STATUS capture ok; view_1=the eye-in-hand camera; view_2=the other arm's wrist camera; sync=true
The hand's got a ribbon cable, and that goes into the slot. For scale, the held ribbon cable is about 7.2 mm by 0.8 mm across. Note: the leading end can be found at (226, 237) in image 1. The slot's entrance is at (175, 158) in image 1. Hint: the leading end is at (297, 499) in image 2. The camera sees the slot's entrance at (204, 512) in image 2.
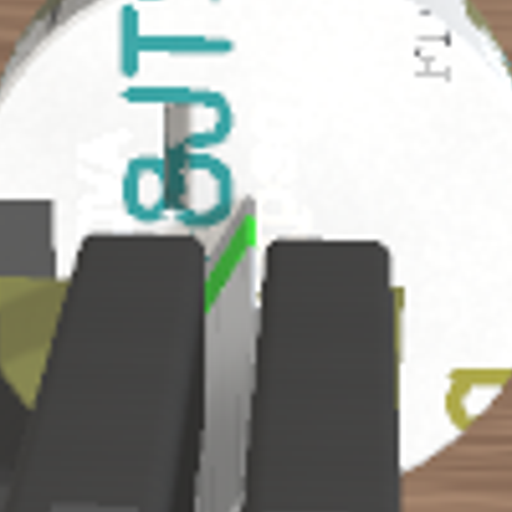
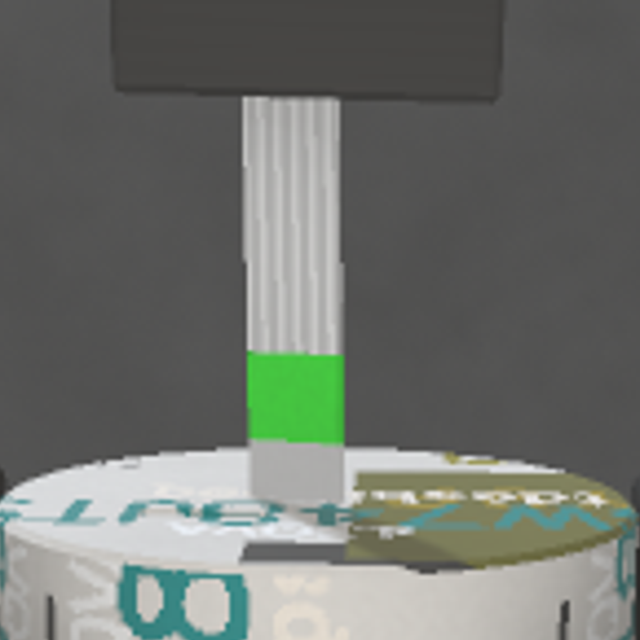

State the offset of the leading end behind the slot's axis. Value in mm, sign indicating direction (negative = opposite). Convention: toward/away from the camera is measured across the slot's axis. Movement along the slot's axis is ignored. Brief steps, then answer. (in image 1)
Image 1: leading end at (226, 237), slot at (175, 158)
Image 2: leading end at (297, 499), slot at (204, 512)
Let g be the gap along the axis, d the offset away from image 1's camera, and s the offset to the right in image 1
s ≈ 4.4 mm
In image 1 it looks 5.1 mm out along the axis: 0.34 g + 0.94 d - 0.04 s = 5.1
In image 2 it looks 0.9 mm out along the axis: 0.98 g - 0.04 d + 0.19 s = 0.9
Solving: g = 0.3 mm, d = 5.5 mm
Final answer: 5.5

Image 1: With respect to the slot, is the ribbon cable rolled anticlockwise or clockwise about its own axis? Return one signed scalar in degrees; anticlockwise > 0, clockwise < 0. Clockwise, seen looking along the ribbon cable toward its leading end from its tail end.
-29

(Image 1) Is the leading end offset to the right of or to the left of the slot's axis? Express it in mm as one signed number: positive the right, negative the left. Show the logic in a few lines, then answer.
Leading end at (226, 237), slot at (175, 158)
Gap along the axis ≈ 0.3 mm
Pushed straight in, it lands at (227, 235)
Its miss has a component of 60.0 px to the right
Scale that way ≈ 13.64 px/mm
Offset = 60.0 / 13.64 = 4.4 mm
Final answer: 4.4

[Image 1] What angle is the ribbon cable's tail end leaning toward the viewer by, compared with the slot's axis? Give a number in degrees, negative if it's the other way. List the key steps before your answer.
If it were straight, the ribbon cable would be seen about 22° from end-on
It's seen about 21° from end-on
Its tail end leans 22 - 21 = 1° toward the viewer, so its leading end points away from the viewer
Final answer: 1

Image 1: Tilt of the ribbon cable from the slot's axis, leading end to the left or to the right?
Left

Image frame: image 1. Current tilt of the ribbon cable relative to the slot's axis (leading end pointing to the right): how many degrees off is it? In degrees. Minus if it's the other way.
-2

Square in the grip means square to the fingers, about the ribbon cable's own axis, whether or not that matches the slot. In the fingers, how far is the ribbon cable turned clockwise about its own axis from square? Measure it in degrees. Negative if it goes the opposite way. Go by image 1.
29
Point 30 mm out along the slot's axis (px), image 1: (149, 328)
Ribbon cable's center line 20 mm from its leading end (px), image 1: (226, 344)
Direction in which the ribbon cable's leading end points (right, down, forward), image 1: [-0.04, -0.40, 0.92]
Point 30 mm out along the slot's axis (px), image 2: (200, 45)
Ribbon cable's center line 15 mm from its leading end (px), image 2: (293, 278)
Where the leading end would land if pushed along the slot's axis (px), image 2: (297, 503)

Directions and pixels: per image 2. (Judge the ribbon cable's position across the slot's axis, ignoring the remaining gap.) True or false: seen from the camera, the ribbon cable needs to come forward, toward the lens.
True

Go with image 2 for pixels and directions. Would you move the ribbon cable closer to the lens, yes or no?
Yes
